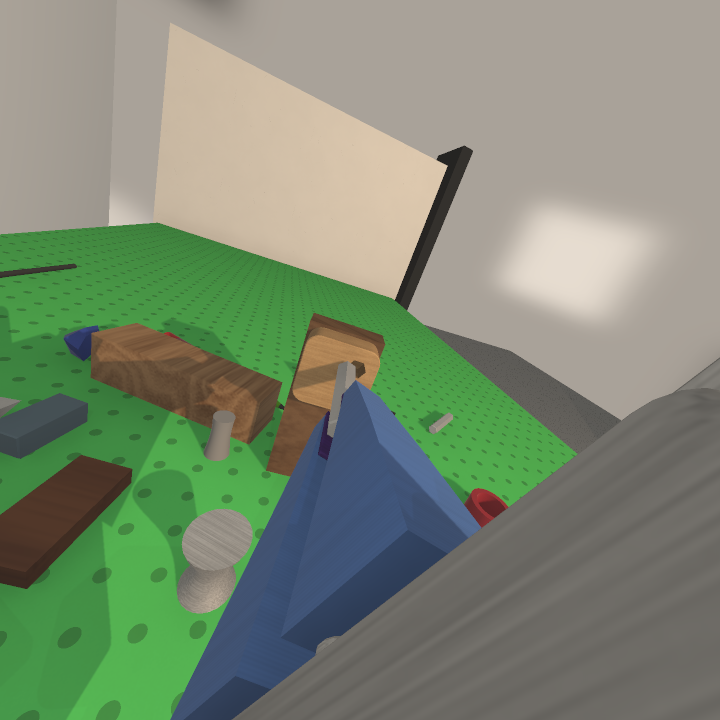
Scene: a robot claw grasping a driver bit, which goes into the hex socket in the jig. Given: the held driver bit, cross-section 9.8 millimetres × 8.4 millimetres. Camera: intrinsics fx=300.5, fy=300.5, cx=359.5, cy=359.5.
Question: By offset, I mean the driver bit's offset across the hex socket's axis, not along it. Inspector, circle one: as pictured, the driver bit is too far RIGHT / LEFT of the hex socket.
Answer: Left
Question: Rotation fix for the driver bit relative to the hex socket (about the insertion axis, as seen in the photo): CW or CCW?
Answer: CCW
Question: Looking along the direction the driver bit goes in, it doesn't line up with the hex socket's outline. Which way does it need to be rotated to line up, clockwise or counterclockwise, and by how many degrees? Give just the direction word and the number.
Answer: counterclockwise 19
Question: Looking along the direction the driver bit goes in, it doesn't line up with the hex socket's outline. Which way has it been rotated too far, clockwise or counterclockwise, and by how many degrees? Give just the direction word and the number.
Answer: clockwise 19
